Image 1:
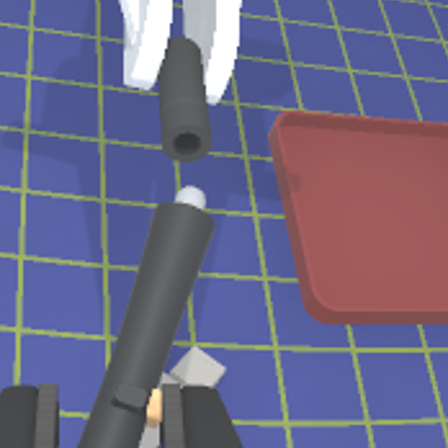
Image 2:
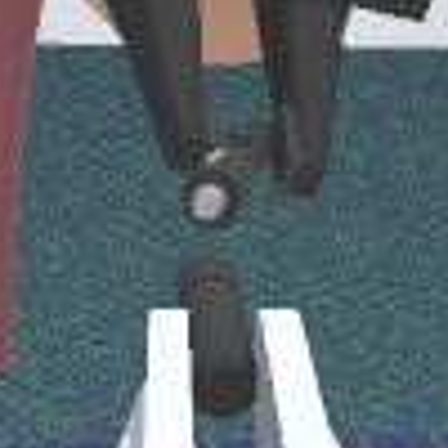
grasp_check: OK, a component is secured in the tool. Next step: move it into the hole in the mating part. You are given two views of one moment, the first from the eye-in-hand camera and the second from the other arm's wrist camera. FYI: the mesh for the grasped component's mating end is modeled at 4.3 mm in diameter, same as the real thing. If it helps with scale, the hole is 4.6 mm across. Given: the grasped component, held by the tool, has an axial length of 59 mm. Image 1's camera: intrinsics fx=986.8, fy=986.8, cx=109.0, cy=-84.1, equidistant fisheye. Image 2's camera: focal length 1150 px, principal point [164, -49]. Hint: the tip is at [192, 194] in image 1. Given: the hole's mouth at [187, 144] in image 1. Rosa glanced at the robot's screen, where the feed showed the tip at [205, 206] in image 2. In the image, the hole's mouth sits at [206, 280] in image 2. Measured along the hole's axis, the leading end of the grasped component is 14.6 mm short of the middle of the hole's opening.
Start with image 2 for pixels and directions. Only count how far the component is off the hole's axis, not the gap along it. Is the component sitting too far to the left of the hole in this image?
No
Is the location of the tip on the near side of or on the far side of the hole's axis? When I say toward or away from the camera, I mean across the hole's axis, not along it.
near side
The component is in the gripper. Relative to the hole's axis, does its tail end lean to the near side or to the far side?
far side
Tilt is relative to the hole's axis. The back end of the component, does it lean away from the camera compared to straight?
Yes
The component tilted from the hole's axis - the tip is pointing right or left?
left
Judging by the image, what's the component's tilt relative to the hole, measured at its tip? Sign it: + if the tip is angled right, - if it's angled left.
-12°
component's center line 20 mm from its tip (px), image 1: [154, 311]
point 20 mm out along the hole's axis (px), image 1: [195, 238]
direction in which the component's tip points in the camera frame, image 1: [0.30, -0.60, 0.74]
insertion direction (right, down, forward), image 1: [0.00, -0.49, 0.87]
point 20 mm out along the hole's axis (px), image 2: [194, 211]
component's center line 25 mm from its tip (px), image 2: [230, 174]
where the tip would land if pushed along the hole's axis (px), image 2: [214, 256]
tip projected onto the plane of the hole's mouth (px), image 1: [186, 127]
